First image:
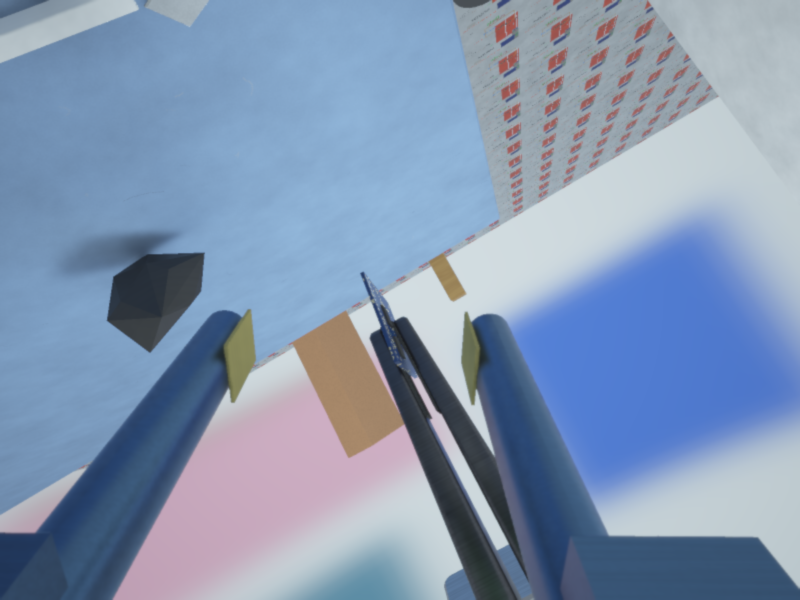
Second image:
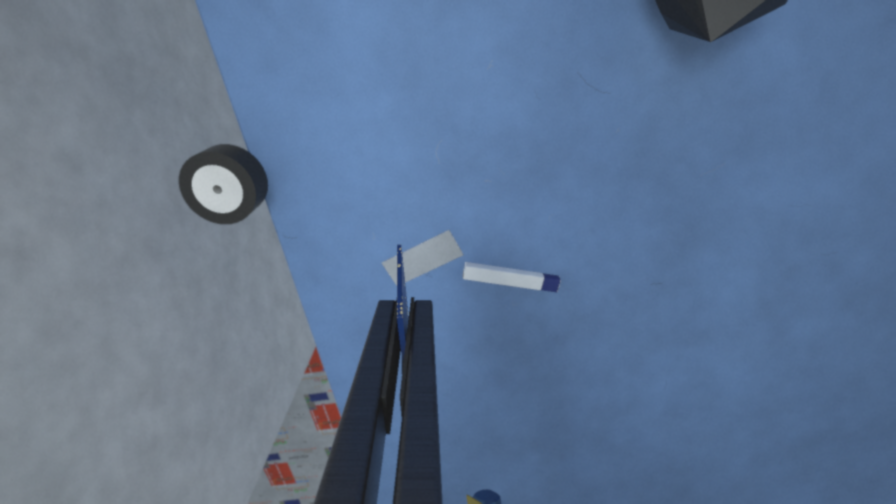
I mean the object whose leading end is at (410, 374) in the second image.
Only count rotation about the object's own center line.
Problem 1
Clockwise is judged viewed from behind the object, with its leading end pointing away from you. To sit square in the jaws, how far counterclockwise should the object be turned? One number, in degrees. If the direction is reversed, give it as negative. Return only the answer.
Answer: -6
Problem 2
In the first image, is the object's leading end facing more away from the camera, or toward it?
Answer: Toward
